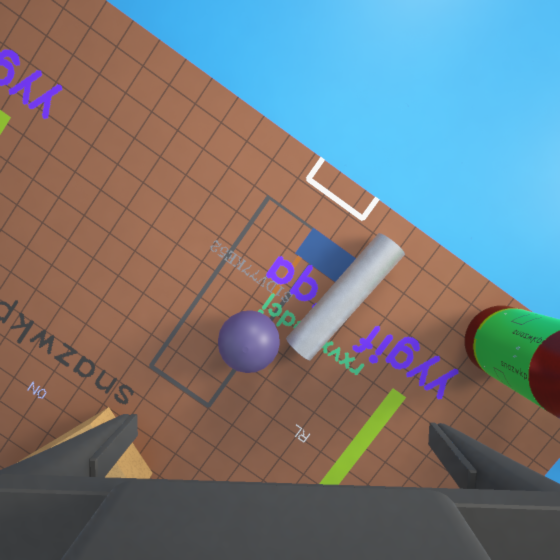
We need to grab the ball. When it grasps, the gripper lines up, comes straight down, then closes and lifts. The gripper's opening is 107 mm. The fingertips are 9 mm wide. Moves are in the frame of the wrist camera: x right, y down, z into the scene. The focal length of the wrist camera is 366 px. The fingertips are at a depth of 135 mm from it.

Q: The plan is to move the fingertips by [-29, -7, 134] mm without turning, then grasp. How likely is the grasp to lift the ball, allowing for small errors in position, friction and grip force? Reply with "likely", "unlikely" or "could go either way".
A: could go either way
